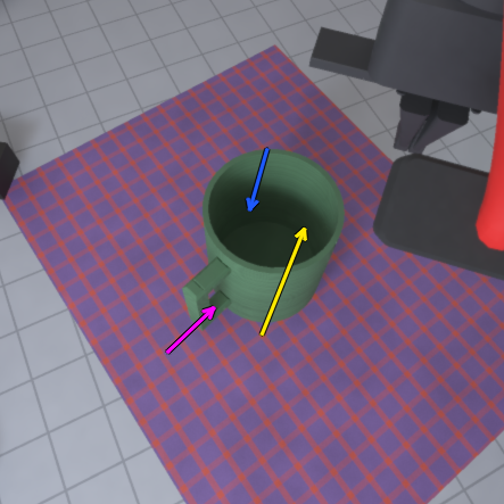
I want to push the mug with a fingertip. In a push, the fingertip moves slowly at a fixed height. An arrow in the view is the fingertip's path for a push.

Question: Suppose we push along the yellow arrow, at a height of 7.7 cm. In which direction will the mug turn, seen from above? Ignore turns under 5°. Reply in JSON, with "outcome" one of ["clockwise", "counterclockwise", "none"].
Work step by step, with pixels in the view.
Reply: The push goes from (262, 334) to (304, 229).
In the view, it goes mostly up.
The center of mass is at (262, 252). Projected to the push's height, it's at (265, 228).
The push's line passes right of the center of mass.
Pushing up, right of the center of mass, turns it counterclockwise.
Answer: {"outcome": "counterclockwise"}
